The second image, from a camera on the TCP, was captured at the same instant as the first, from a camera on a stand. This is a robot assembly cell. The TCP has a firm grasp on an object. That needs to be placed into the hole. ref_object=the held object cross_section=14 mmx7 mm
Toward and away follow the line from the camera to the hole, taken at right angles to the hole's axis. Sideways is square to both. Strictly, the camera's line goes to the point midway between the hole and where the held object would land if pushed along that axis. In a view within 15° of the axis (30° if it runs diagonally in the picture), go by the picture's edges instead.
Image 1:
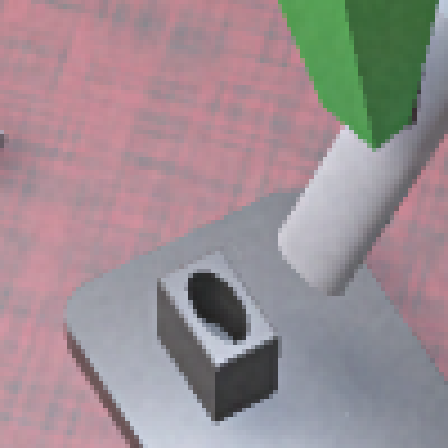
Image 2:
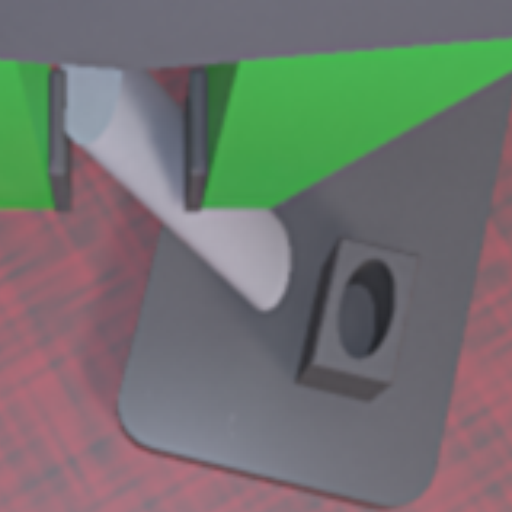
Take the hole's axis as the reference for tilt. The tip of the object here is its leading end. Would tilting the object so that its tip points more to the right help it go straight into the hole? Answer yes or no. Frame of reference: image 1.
yes
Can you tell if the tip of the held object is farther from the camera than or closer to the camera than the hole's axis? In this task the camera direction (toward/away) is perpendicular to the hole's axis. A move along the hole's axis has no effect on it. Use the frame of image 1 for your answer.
farther
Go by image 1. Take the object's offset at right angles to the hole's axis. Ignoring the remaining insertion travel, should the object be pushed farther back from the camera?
No.
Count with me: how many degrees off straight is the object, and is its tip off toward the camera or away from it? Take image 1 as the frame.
15 degrees, toward the camera.
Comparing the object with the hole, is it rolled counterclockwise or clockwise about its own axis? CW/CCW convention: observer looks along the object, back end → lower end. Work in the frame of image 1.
counterclockwise
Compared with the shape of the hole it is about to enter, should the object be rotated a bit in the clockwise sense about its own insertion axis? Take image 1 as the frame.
Yes
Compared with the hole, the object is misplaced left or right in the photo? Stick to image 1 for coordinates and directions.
Right
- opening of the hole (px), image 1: (218, 306)
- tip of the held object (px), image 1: (310, 264)
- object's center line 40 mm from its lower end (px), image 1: (425, 82)
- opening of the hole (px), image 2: (366, 308)
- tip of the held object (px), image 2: (265, 261)
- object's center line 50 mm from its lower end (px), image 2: (102, 94)
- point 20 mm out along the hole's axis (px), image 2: (396, 272)
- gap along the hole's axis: 0.3 cm
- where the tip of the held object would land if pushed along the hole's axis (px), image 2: (262, 267)
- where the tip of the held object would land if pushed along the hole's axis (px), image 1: (309, 276)
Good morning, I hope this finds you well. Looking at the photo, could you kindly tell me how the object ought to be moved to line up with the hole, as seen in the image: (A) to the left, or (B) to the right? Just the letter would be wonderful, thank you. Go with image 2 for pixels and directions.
B
